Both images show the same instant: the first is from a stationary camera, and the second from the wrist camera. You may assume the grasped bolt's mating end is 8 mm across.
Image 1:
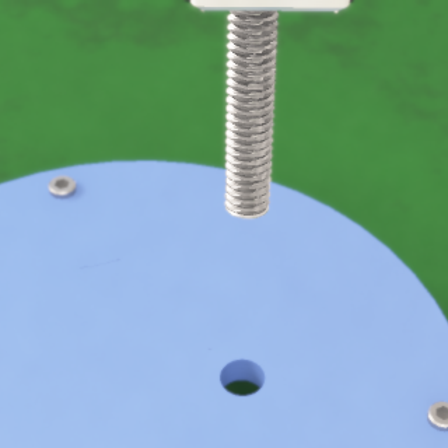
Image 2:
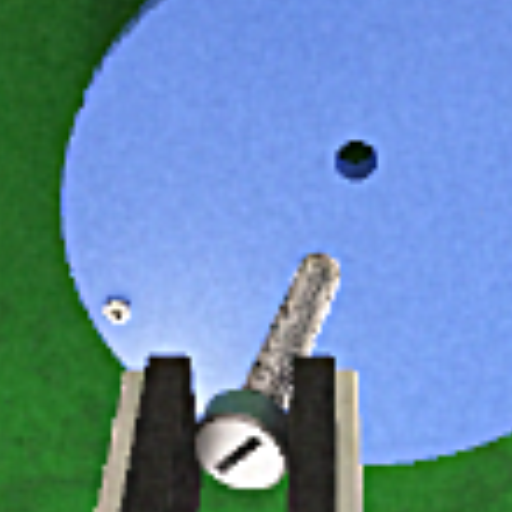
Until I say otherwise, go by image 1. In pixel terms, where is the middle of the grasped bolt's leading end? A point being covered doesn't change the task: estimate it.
(247, 208)
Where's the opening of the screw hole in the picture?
(242, 377)
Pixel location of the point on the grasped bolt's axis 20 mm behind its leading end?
(250, 102)
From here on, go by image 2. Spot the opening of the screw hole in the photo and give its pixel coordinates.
(356, 161)
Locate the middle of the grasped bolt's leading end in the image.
(321, 269)
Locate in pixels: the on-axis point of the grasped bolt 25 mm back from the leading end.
(284, 350)
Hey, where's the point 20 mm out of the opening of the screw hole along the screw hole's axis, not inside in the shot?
(359, 211)
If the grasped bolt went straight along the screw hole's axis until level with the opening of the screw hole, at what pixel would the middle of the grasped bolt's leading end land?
(320, 159)
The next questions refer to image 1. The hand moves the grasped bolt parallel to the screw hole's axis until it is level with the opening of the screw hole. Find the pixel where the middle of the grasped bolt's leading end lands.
(242, 347)
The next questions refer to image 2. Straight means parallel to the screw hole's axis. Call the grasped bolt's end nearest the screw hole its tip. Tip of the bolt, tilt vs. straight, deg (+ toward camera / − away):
-2°
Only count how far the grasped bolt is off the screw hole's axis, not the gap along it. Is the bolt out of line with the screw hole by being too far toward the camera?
Yes
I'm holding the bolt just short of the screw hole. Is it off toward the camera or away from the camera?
It's off toward the camera.
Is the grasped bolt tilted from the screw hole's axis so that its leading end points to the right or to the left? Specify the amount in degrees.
right, 14 deg
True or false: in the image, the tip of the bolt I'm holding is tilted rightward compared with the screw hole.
True
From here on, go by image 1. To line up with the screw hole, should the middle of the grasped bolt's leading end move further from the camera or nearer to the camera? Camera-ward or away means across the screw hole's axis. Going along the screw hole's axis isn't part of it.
nearer
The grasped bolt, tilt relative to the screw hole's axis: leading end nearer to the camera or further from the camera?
nearer
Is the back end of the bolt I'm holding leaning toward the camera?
No.
